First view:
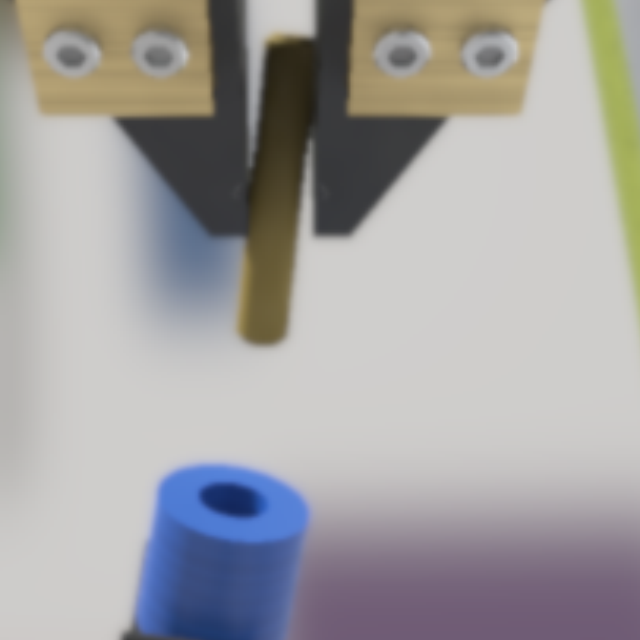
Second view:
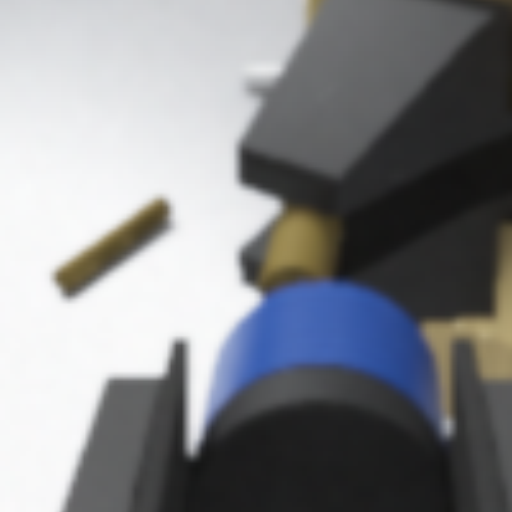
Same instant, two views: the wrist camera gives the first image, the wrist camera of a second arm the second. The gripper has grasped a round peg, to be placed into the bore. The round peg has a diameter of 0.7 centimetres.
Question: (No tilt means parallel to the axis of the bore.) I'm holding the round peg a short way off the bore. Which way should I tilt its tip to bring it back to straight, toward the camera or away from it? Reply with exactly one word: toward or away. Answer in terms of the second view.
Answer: toward

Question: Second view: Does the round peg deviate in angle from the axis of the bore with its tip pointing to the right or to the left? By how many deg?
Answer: Left, 3°
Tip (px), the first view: [260, 340]
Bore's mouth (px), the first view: [233, 499]
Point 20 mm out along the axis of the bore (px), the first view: [260, 353]
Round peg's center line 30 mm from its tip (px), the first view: [284, 114]
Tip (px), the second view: [292, 303]
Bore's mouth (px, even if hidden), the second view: [324, 393]
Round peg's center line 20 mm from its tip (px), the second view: [308, 222]
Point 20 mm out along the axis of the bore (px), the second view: [328, 306]
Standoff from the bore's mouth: 21 mm
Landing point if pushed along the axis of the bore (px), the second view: [283, 391]
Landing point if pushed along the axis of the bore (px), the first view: [234, 487]
